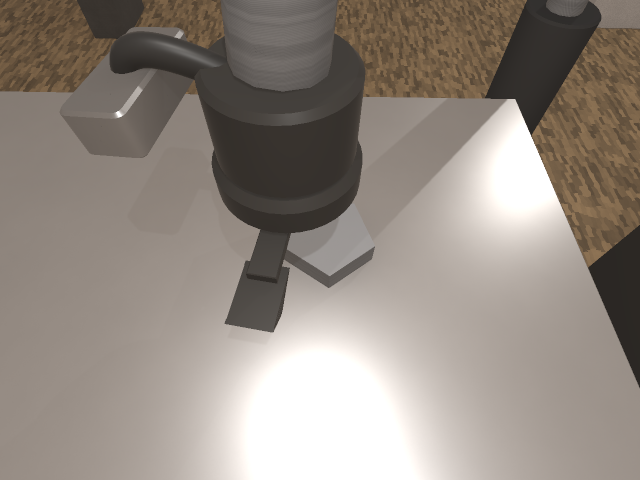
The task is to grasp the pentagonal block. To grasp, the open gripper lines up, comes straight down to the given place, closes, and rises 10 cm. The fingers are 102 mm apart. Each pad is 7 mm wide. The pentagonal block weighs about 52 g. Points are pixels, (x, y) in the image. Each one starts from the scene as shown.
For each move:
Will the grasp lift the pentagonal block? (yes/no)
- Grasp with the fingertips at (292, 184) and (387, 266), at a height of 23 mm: no
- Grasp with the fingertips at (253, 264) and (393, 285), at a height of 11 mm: no
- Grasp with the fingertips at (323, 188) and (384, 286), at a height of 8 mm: yes
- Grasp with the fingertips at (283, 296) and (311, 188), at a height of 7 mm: yes
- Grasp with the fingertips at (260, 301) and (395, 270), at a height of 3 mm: no
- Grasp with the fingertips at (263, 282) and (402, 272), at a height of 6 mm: no
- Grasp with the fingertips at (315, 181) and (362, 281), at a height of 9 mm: yes
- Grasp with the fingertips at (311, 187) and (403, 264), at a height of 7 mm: no
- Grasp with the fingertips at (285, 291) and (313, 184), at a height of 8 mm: yes
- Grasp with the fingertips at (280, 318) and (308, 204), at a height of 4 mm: yes
